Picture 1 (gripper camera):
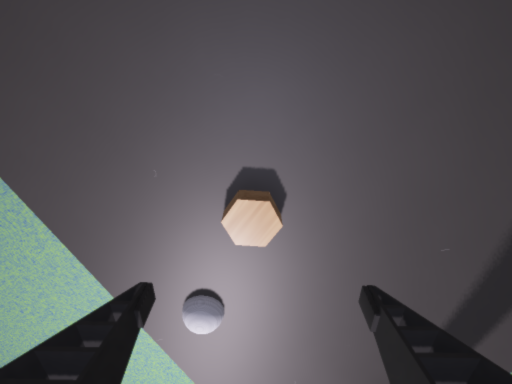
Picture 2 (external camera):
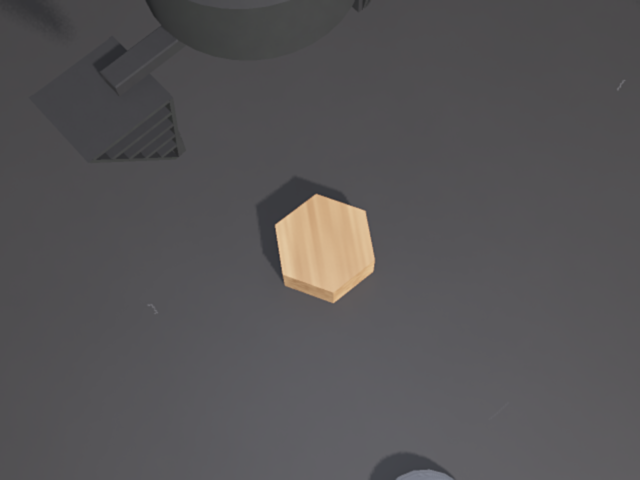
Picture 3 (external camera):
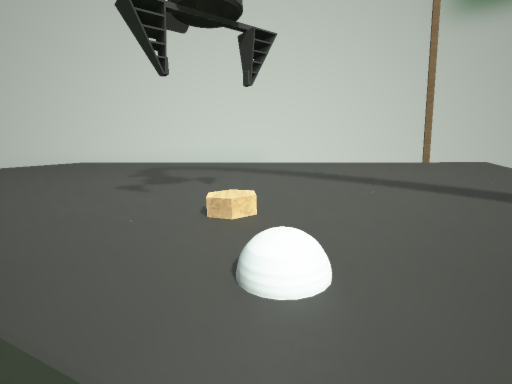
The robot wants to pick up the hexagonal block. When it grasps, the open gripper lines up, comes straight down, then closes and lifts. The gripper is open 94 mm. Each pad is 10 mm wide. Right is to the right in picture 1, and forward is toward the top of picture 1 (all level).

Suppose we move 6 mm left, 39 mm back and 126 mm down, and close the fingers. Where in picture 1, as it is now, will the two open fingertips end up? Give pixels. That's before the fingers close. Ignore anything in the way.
(201, 218) and (302, 219)

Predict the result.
It's held firmly, and lifts cleanly.

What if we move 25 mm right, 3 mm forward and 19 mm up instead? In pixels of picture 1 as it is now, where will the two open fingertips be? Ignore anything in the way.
(199, 323) and (441, 327)

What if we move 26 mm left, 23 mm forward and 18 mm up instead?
(55, 281) and (313, 284)

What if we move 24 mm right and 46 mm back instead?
(214, 354) and (391, 357)

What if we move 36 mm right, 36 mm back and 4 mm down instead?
(236, 334) and (414, 337)

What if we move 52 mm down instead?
(183, 227) and (332, 229)

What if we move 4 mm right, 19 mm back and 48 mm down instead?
(190, 255) and (336, 257)

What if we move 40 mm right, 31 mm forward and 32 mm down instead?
(243, 199) and (427, 201)
